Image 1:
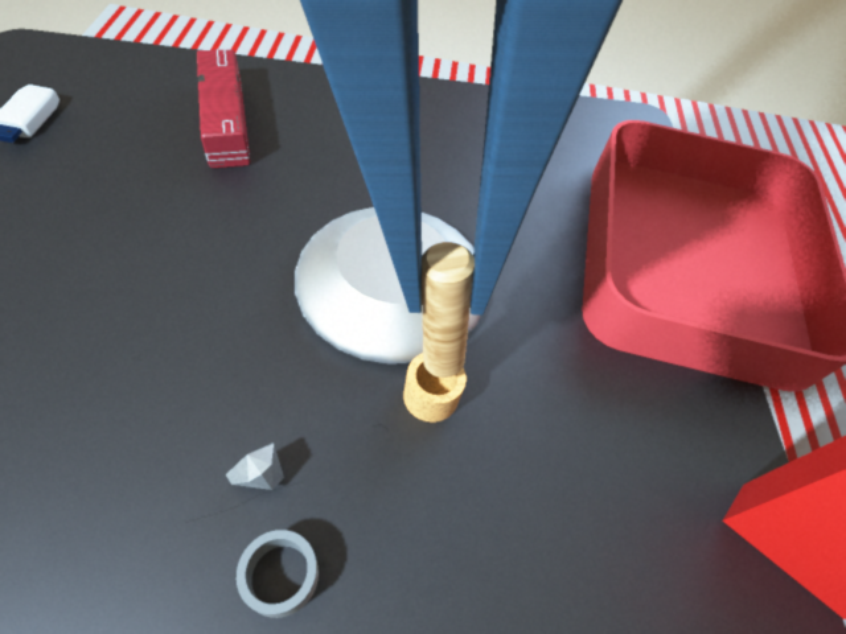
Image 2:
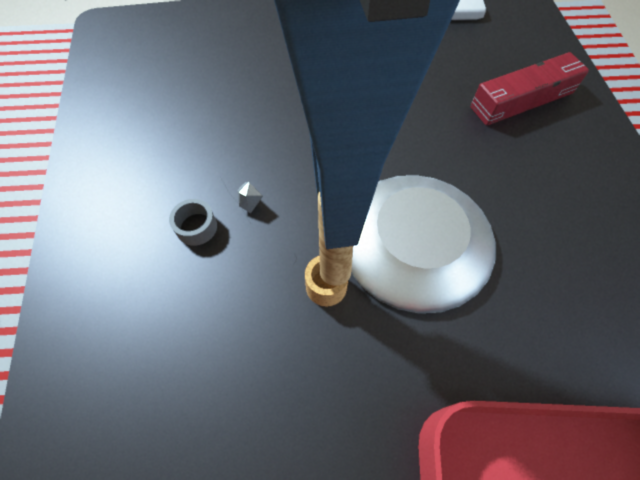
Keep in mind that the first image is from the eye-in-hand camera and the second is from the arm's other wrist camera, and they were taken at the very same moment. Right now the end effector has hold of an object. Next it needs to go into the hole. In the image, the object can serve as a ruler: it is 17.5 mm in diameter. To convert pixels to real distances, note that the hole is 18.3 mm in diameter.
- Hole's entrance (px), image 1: [436, 376]
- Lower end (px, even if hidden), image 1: [443, 361]
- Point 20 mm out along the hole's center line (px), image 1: [443, 352]
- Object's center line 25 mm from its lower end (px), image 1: [445, 329]
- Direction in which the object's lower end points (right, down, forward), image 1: [0.02, 0.54, 0.84]
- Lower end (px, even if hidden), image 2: [335, 273]
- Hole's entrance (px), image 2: [326, 274]
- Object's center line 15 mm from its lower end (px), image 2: [335, 259]
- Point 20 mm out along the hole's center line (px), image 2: [327, 259]
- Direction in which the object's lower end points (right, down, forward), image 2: [0.02, 0.54, 0.84]
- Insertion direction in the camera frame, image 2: [0.00, 0.44, 0.90]
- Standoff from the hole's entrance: 0.5 cm
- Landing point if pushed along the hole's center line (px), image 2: [335, 277]
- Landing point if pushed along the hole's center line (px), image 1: [442, 367]
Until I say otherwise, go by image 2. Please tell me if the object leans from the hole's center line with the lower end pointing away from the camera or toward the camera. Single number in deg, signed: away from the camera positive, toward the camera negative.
-7
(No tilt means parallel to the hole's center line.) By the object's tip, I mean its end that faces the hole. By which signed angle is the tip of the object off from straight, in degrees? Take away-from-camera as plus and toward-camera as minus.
-7°
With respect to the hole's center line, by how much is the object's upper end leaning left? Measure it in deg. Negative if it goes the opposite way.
1
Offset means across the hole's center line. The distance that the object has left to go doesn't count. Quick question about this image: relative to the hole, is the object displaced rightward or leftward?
It's displaced rightward.
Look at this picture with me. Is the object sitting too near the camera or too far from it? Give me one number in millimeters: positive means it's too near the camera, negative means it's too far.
+1 mm
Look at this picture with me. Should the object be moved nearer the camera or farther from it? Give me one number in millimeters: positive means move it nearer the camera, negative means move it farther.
-1 mm
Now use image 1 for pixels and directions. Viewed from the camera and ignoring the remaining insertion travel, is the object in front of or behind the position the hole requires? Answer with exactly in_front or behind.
behind
